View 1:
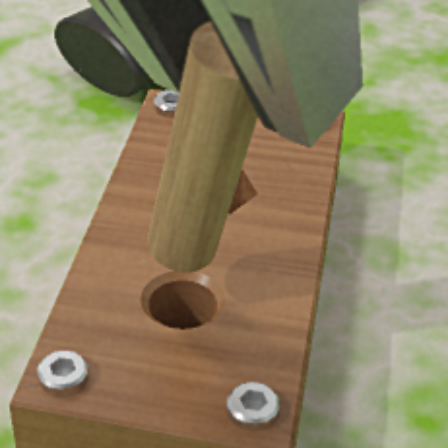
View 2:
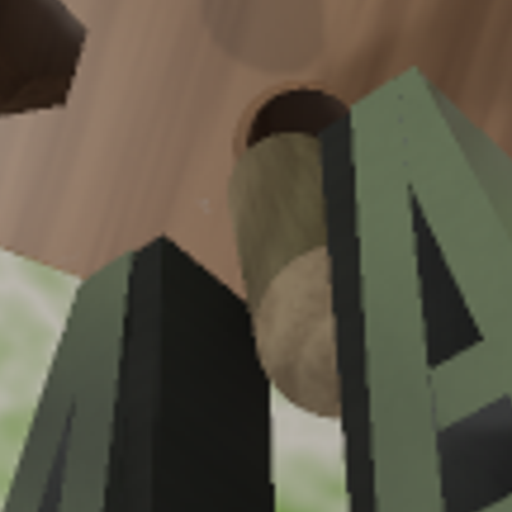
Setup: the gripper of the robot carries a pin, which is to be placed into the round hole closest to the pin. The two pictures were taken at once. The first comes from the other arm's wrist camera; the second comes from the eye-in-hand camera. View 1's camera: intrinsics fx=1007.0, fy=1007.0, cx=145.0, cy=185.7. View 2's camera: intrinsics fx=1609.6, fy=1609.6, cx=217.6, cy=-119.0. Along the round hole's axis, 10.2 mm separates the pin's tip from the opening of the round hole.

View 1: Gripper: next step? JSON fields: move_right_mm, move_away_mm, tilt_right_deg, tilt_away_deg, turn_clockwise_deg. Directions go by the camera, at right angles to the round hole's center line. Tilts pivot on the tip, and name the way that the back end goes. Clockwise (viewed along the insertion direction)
{"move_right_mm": 0.1, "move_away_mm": 0.1, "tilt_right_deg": -9, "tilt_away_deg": 11, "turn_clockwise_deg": 0}
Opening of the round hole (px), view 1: (182,298)
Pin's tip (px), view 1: (182,244)
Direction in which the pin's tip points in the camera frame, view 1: [-0.13, 0.65, 0.75]
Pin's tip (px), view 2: (289,195)
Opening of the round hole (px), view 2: (304,150)
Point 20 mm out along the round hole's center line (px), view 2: (270,241)
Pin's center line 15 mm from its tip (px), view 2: (308,243)
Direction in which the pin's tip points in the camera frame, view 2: [-0.04, -0.01, 1.00]
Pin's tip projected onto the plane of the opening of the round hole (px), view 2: (306,152)
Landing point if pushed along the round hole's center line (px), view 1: (181,299)
